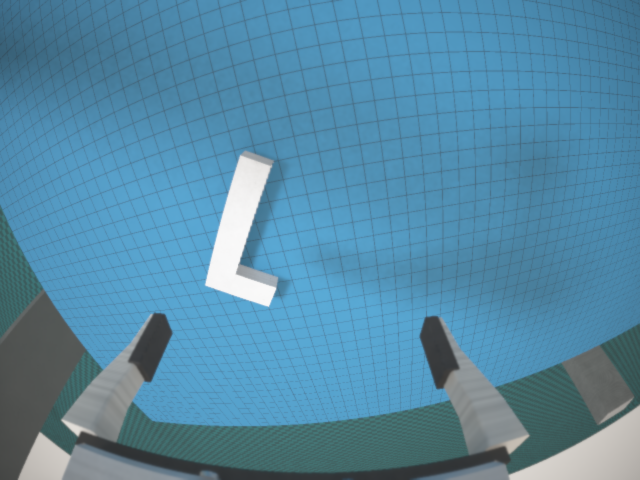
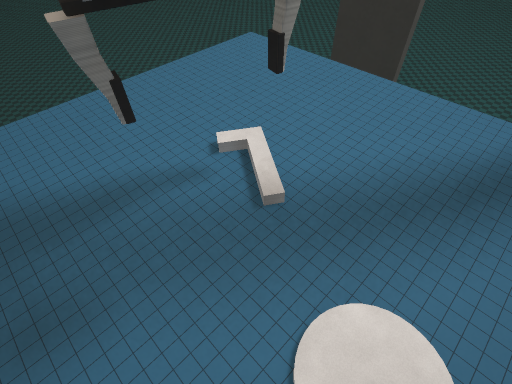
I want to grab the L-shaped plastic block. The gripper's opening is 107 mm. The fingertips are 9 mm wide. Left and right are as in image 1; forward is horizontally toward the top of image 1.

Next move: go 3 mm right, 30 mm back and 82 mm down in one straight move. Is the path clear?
No.
